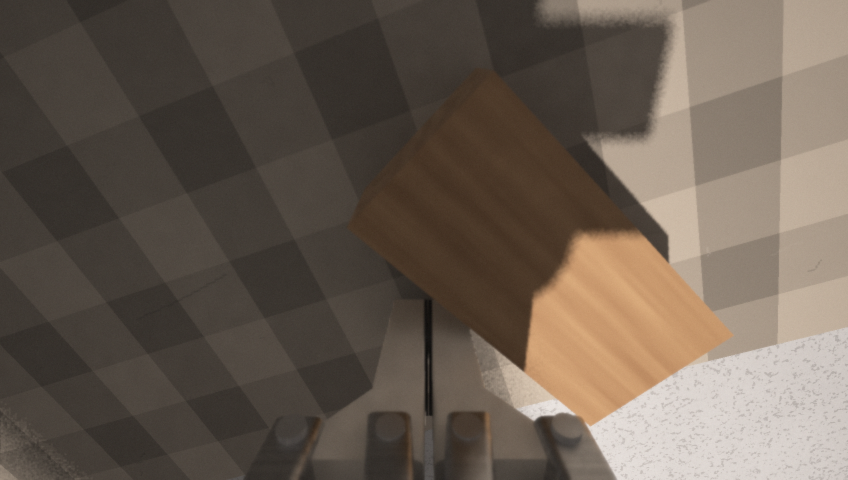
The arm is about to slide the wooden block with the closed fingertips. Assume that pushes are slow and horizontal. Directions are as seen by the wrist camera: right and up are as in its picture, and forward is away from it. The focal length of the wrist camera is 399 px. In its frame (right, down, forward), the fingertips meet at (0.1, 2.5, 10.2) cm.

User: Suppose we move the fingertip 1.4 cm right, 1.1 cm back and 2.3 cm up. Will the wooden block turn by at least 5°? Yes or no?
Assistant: Yes

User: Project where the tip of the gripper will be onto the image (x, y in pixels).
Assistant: (489, 249)

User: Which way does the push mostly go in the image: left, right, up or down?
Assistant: up
